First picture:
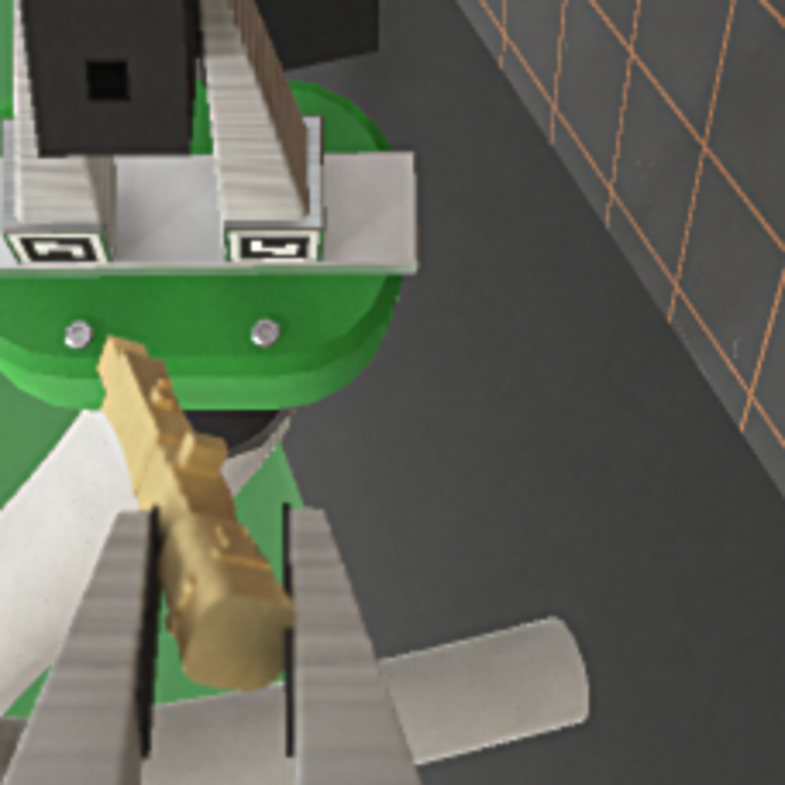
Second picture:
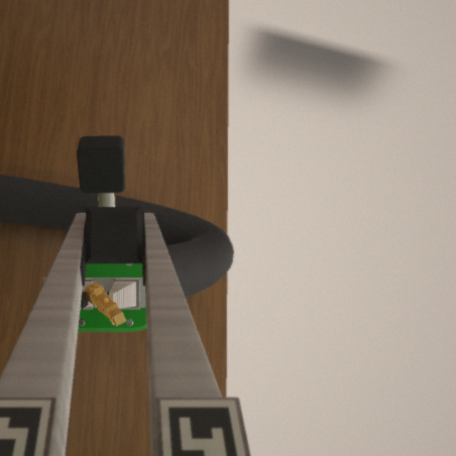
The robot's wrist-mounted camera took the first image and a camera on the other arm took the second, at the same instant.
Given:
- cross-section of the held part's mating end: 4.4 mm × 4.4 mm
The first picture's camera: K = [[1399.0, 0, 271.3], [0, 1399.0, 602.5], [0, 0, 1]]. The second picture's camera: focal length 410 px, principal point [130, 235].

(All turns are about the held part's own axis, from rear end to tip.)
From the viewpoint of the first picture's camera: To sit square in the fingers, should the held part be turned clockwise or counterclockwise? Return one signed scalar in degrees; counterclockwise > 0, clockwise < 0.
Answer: 23
